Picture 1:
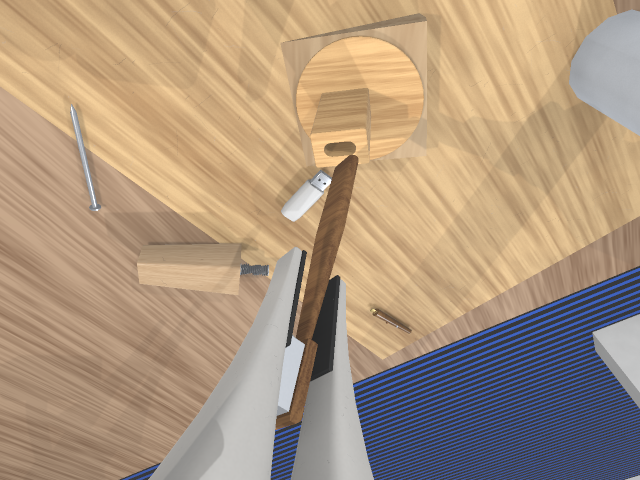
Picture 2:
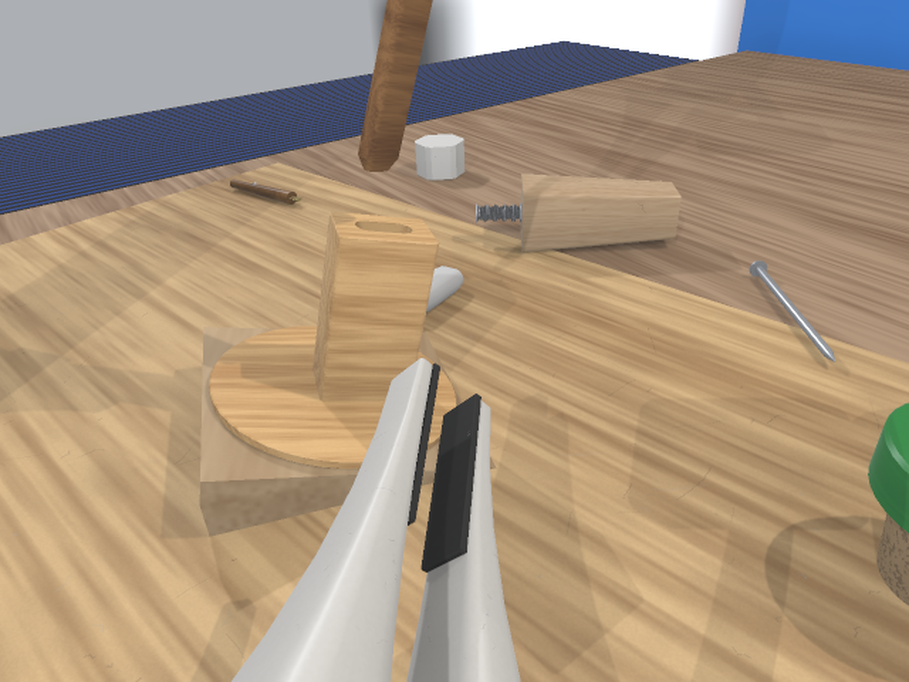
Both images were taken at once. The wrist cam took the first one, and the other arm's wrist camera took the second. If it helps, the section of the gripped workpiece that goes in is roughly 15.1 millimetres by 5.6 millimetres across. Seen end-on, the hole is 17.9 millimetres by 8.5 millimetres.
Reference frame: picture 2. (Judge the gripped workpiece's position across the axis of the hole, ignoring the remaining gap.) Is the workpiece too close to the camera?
Yes.
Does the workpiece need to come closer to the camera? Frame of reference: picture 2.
No.
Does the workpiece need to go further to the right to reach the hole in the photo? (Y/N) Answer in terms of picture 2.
Y
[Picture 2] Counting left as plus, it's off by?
4.8 mm
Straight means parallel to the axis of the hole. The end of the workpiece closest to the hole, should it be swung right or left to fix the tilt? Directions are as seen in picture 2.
It should be swung right.
